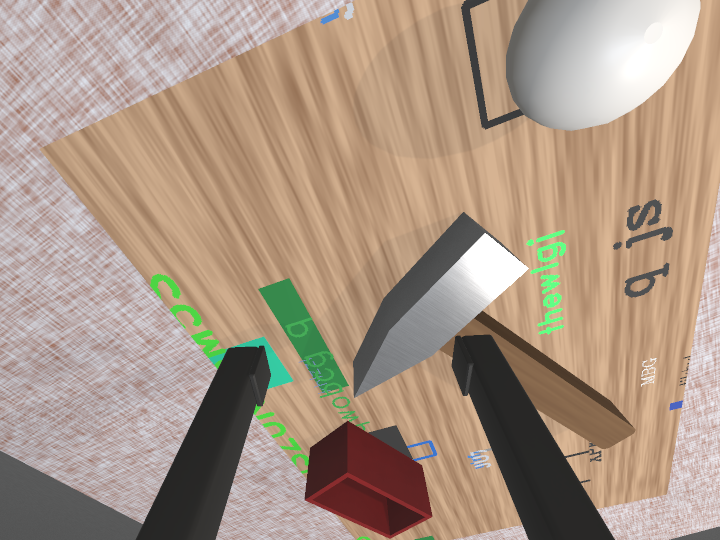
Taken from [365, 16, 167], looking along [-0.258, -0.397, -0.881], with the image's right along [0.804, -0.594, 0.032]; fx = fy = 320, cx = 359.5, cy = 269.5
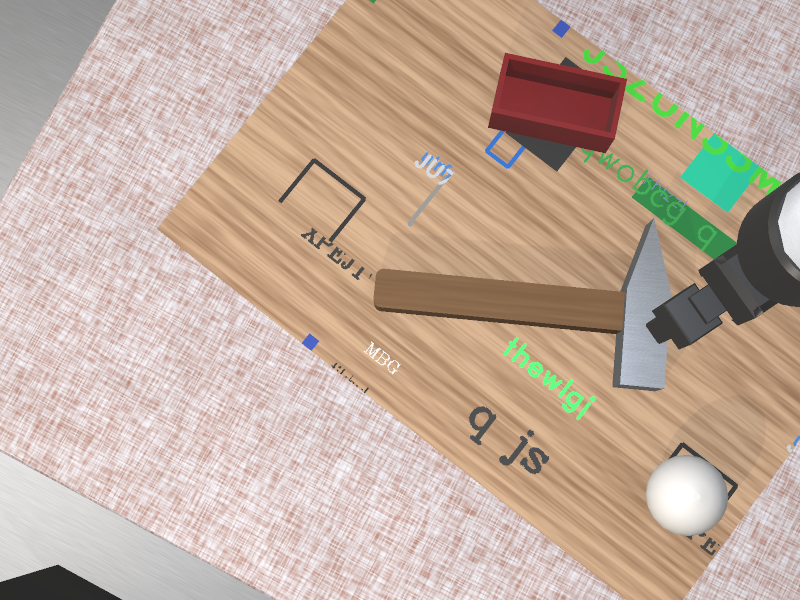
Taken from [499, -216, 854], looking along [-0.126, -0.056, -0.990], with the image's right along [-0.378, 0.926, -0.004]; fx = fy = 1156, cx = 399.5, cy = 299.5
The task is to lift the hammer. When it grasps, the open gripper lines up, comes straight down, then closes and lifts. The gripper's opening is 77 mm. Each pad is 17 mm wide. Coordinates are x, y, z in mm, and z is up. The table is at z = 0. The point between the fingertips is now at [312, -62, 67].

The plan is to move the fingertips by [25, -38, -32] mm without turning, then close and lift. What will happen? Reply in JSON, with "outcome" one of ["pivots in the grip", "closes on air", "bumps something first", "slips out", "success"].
{"outcome": "closes on air"}

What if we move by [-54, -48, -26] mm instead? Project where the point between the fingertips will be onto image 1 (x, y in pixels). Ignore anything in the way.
[333, 415]

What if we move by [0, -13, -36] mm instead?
[372, 321]

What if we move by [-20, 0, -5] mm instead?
[323, 368]
